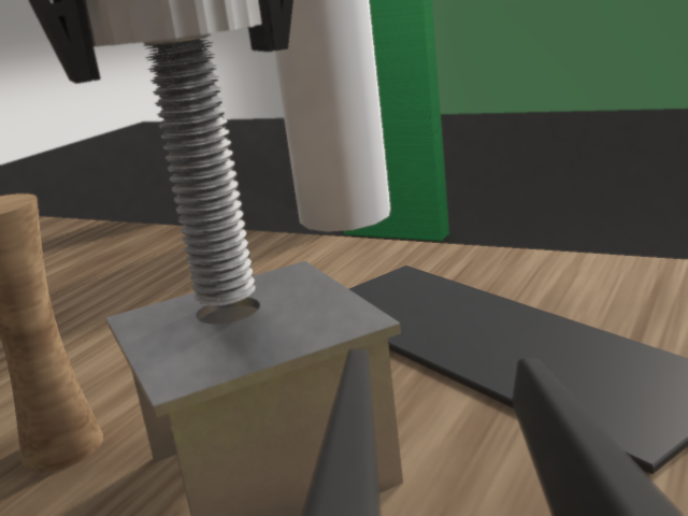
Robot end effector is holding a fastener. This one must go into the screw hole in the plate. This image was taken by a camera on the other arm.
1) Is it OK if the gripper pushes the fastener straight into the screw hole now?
Yes. It's lined up and straight, so push it straight in.
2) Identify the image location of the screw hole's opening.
(228, 309)
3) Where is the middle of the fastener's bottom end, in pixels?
(225, 293)
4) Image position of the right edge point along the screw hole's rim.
(259, 303)
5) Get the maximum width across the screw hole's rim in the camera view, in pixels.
65
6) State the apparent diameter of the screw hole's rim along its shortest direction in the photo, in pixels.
25
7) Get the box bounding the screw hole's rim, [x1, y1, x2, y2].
[196, 296, 260, 324]
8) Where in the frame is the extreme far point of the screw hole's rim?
(225, 298)
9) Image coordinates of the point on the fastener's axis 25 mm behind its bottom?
(211, 218)
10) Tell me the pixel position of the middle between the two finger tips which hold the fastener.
(181, 64)
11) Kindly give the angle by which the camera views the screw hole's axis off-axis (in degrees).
67
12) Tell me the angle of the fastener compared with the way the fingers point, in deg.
1
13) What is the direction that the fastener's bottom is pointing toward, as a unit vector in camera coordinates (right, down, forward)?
[0.12, 0.93, 0.35]
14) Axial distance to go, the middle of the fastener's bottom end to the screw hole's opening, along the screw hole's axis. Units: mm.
5.8 mm
